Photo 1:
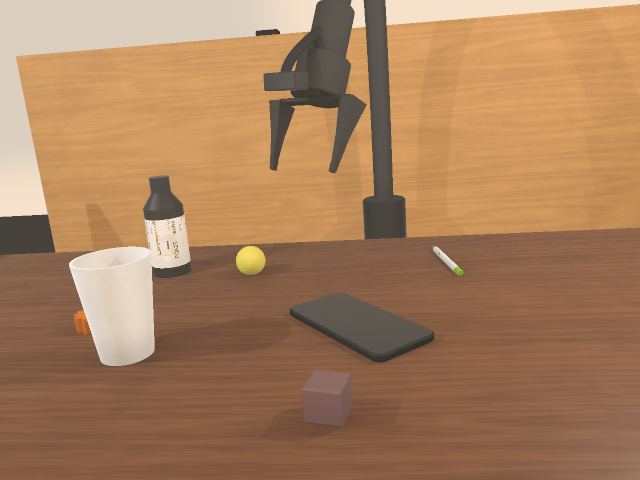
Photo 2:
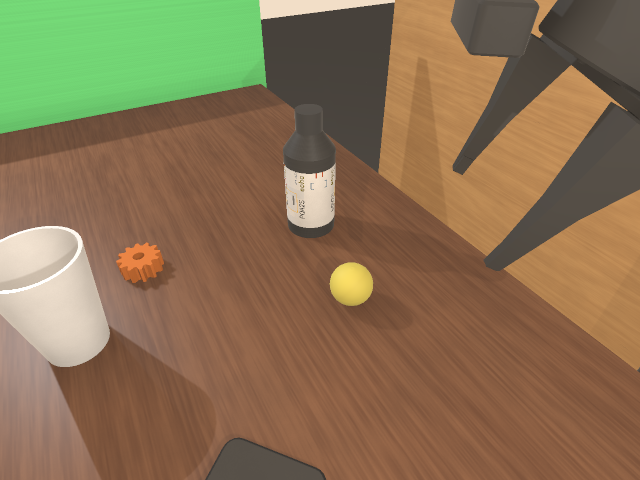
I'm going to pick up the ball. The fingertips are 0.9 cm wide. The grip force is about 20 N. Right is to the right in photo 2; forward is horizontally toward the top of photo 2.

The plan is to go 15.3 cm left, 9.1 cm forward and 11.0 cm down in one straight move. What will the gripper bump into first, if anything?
The bottle
